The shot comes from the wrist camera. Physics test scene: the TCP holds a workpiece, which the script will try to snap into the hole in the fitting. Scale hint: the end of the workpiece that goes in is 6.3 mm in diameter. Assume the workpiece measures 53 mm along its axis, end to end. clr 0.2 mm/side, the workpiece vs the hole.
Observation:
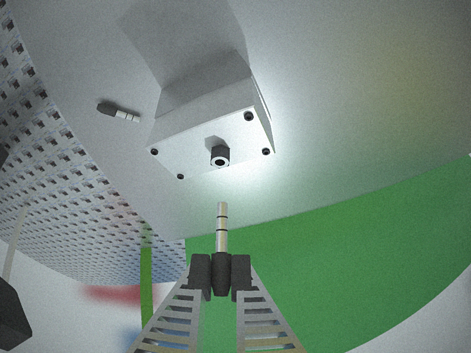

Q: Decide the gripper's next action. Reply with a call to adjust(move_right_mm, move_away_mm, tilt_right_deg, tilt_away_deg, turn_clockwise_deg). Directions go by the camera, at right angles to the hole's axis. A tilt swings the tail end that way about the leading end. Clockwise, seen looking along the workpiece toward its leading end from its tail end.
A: adjust(-2.8, -2.3, -1, -8, 0)
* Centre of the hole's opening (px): [219, 162]
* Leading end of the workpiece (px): [222, 202]
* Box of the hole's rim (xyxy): [214, 159, 225, 165]
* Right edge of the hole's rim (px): [225, 162]
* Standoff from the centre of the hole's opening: 28.0 mm
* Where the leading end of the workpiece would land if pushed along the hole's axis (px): [224, 164]
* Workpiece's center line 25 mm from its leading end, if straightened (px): [221, 243]
